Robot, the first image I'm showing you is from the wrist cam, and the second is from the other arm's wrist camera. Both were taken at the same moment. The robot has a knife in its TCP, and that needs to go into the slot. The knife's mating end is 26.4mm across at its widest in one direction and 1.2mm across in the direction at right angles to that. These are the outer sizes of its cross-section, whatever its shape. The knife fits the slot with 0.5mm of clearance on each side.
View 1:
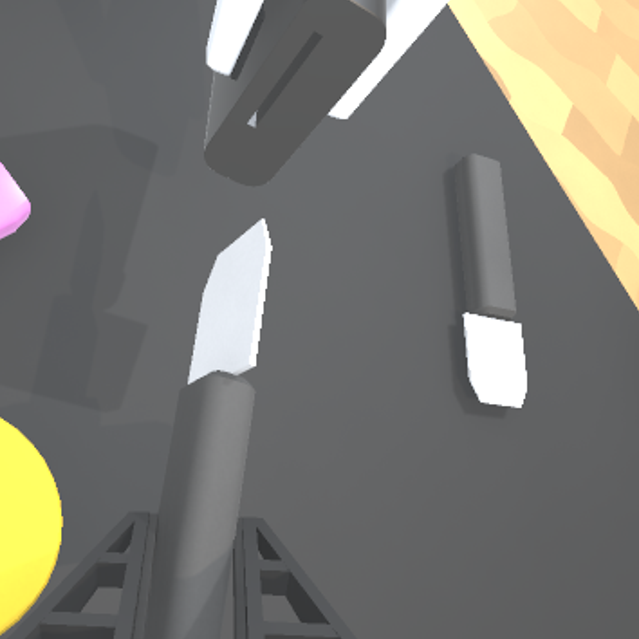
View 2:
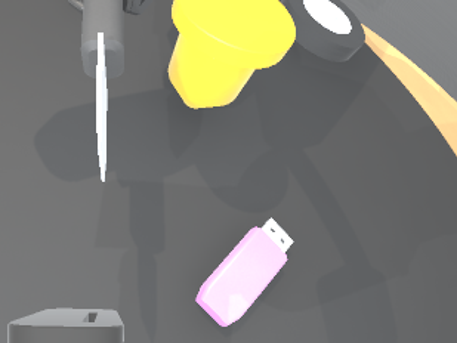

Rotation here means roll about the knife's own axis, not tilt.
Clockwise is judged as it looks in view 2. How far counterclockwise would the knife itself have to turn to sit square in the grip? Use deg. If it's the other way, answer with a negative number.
-27
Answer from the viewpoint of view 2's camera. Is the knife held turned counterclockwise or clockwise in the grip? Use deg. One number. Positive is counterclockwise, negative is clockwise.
27
